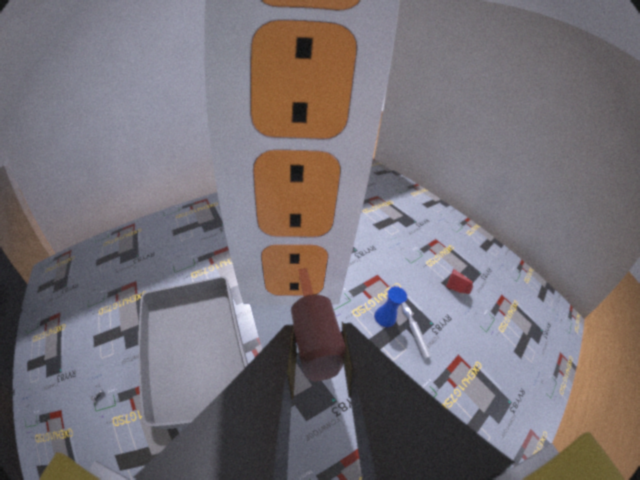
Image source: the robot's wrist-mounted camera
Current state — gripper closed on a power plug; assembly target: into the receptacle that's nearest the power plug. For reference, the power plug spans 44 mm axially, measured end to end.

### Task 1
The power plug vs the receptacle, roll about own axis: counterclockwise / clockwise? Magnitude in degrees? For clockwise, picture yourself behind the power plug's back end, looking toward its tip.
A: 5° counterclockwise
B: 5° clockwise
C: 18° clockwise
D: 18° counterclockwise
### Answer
A
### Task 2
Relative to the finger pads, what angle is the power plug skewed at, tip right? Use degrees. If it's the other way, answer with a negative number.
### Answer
-11
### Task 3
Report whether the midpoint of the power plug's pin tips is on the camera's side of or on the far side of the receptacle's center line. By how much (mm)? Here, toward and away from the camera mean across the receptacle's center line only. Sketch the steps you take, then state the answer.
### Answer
Tip at (304, 286), receptacle at (294, 273)
Gap along the axis ≈ 8.5 mm
Pushed straight in, it lands at (303, 273)
Its miss has a component of 0.2 px away from the camera
Scale that way ≈ 1.25 px/mm
Offset = 0.2 / 1.25 = 0.2 mm
Final answer: Far side, 0.2 mm
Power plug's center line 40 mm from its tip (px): (322, 361)
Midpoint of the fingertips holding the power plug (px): (318, 336)
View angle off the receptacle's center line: 50°
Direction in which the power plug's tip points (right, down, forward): [-0.22, -0.65, 0.73]
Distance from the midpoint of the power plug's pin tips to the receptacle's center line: 4.8 mm
